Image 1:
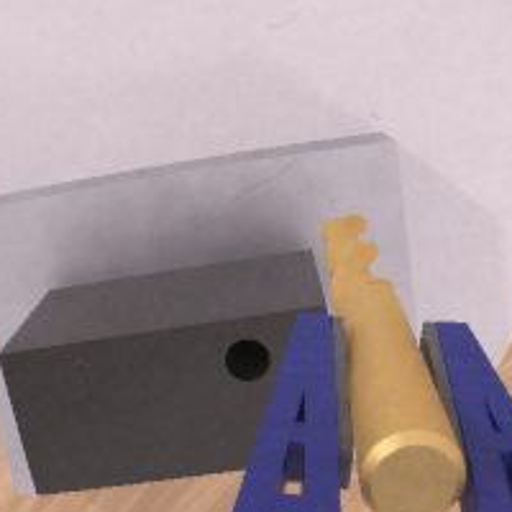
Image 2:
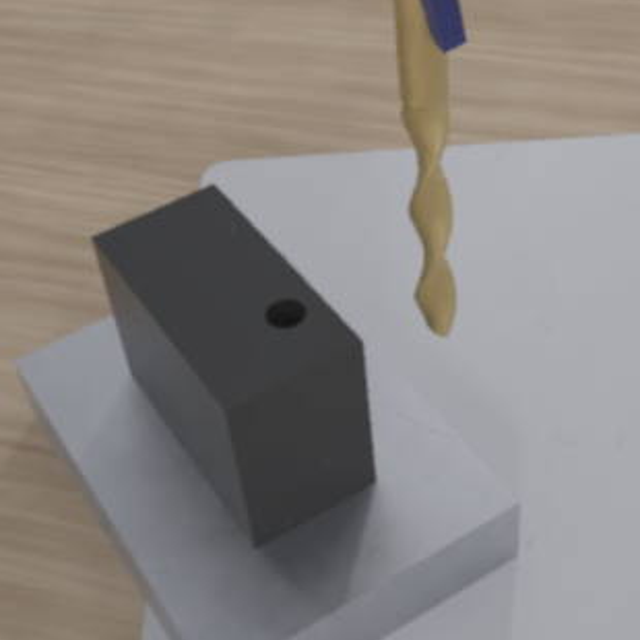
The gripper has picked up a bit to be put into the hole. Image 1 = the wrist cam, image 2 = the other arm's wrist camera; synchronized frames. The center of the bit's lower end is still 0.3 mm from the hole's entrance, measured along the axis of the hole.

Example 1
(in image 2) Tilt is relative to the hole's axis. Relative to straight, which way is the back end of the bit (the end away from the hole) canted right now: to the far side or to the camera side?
Far side
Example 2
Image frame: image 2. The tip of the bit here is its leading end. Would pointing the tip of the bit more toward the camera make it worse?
Yes
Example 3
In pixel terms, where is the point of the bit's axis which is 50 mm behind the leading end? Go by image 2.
(427, 152)
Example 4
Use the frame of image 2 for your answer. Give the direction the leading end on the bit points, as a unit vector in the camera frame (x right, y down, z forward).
[0.10, 0.74, 0.67]
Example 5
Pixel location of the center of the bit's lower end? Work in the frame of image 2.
(436, 324)
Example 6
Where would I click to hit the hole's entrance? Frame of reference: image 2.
(285, 313)
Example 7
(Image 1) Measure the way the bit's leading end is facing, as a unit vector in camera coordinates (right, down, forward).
[0.04, -0.35, 0.94]
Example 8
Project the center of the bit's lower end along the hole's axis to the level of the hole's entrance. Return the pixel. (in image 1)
(344, 226)
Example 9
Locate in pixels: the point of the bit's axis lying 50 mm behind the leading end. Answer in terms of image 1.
(362, 290)
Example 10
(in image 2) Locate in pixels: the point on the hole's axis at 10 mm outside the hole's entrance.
(281, 284)
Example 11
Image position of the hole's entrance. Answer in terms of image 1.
(247, 360)
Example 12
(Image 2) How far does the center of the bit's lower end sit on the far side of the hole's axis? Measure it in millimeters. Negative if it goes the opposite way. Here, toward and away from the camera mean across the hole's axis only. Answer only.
-9
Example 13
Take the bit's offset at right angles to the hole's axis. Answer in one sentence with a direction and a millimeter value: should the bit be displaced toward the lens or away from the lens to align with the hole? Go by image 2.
It should be displaced 9 mm away from the lens.
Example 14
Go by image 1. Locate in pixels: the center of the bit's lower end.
(344, 227)
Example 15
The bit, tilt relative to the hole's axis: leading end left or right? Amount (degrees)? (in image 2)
right, 0.7 deg
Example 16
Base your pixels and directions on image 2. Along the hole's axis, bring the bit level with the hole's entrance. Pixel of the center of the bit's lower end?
(436, 325)
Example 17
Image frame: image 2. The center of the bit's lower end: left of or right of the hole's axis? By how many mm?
right, 36 mm
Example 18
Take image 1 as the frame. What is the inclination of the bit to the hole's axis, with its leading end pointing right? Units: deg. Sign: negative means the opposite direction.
2.1
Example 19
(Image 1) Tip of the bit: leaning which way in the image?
Right
